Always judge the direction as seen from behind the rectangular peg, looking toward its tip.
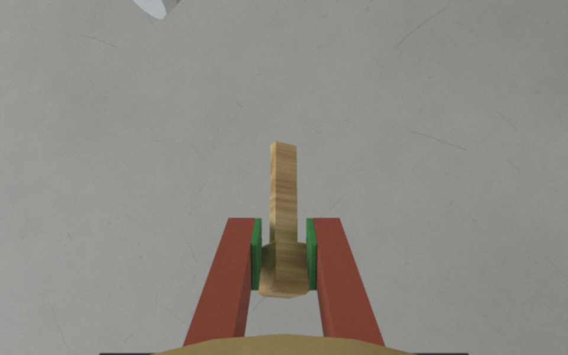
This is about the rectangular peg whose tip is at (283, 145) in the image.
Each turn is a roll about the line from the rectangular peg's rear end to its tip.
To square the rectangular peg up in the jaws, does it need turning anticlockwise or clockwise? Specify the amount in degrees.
Anticlockwise, 29°
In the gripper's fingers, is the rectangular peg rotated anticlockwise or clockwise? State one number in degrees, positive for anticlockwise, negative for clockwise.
-29
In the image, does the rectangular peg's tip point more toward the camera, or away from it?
Away
